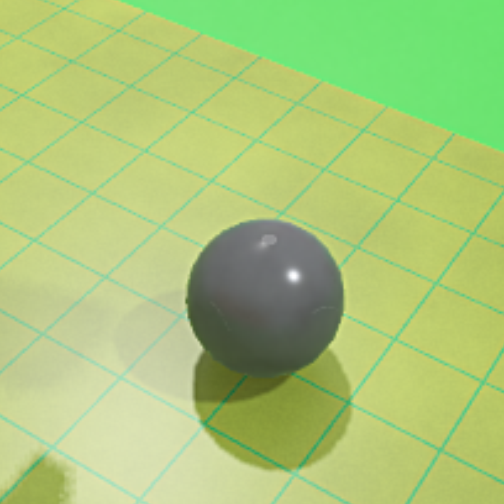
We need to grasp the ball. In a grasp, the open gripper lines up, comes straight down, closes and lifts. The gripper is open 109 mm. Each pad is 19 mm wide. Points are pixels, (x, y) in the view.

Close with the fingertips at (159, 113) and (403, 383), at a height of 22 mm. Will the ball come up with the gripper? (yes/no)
yes
